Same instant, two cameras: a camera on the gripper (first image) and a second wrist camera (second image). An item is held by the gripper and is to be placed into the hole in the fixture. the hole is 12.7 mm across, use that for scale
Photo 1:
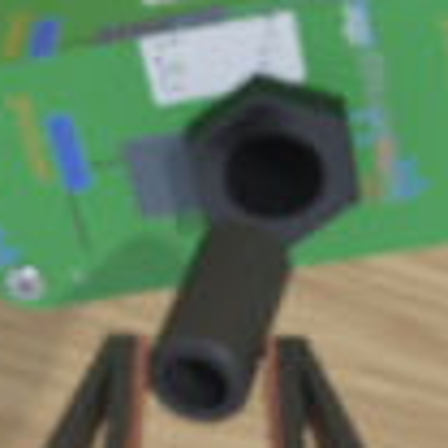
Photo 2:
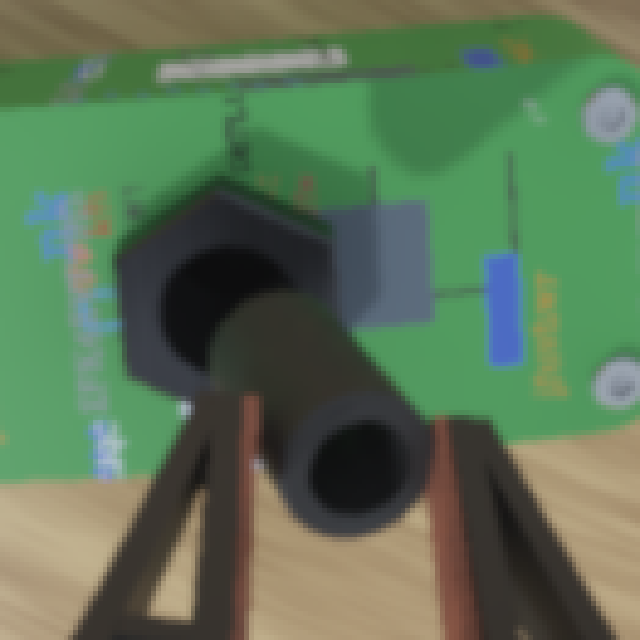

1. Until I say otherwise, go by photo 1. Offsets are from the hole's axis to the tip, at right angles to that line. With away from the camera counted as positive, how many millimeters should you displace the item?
-1.4 mm
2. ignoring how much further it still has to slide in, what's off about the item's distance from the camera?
it's too far
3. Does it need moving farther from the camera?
No.
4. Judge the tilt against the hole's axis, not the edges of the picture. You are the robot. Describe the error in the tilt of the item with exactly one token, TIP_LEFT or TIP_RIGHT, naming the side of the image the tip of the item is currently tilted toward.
TIP_RIGHT
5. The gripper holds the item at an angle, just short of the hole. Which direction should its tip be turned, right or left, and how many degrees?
Left, 14 degrees
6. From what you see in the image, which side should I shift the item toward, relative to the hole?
The right
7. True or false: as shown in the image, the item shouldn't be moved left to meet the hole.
True
